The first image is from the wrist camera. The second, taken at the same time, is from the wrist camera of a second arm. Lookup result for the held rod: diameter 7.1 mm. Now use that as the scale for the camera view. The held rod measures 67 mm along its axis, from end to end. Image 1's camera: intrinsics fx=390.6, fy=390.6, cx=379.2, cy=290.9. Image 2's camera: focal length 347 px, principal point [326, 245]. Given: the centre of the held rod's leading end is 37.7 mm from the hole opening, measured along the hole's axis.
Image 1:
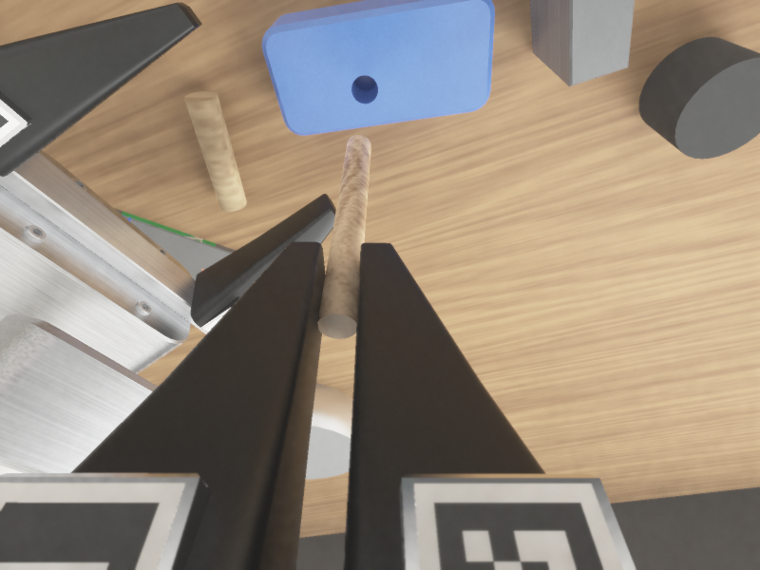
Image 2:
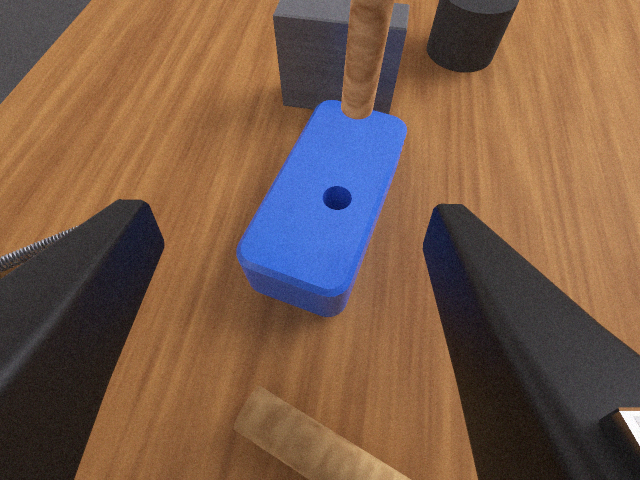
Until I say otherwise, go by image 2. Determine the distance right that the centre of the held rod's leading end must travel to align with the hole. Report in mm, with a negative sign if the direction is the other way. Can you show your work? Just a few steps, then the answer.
Leading end at [356, 107], hole at [337, 197]
Gap along the axis ≈ 37.7 mm
Pushed straight in, it lands at [346, 204]
Its miss has a component of 9.6 px right
Scale that way ≈ 3.13 px/mm
Offset = 9.6 / 3.13 = 3.1 mm
Answer: -3.1
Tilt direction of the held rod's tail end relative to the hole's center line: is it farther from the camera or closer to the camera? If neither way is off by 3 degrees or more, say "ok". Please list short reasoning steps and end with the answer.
Leading end at [356, 107]
20 mm back along its center line: [370, 14]
If it were straight, that would be at [367, 11]
The difference has a component of 2.7 px closer to the camera
At about 3.3 px/mm, that's 2.7 / 3.3 = 0.8 mm
Its tail end leans asin(0.8 / 20) = 2° that way, so its leading end points farther from the camera
Answer: ok
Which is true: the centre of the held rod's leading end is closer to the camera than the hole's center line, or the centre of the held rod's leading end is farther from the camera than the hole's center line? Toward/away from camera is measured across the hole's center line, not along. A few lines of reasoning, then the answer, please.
Image 2: leading end at [356, 107], hole at [337, 197]
Image 1: leading end at [359, 146], hole at [364, 89]
Let g be the gap along the axis, d the offset away from image 2's camera, and s the offset to the right in image 2
s ≈ 3.1 mm
In image 2 it looks 20.1 mm out along the axis: 0.59 g + 0.81 d - 0.02 s = 20.1
In image 1 it looks -0.7 mm across the axis (right is positive): 0.88 d + 0.48 s = -0.7
Solving: g = 37.6 mm, d = -2.5 mm
Answer: closer
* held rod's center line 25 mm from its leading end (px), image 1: [353, 194]
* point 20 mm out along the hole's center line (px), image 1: [363, 110]
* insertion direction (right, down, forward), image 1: [-0.01, -0.70, 0.71]
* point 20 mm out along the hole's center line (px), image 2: [340, 154]
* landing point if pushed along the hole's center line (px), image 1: [362, 101]
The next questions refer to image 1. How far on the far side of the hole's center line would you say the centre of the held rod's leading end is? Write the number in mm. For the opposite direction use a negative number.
3.9
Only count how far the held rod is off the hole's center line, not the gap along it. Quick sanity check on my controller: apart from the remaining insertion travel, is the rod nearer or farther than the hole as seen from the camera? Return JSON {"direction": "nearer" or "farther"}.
{"direction": "farther"}
